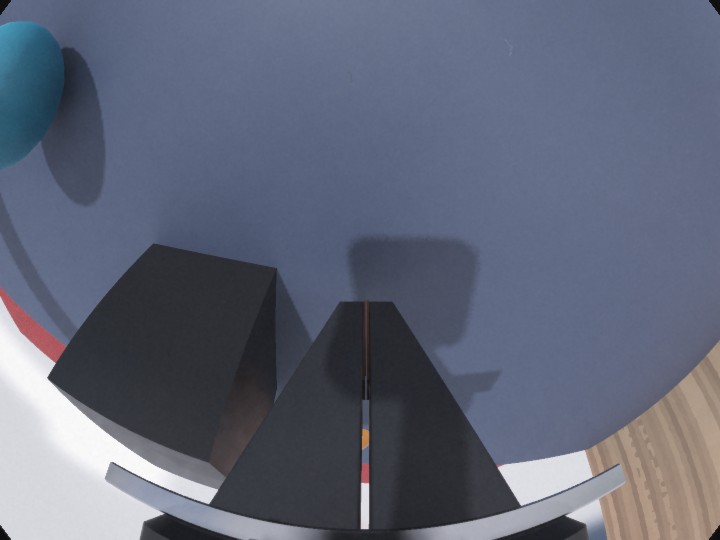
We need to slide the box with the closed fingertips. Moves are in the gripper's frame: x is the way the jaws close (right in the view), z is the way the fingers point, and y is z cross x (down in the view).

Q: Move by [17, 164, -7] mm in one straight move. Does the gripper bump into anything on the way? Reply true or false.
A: false

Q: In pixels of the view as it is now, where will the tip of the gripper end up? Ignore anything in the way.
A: [386, 459]
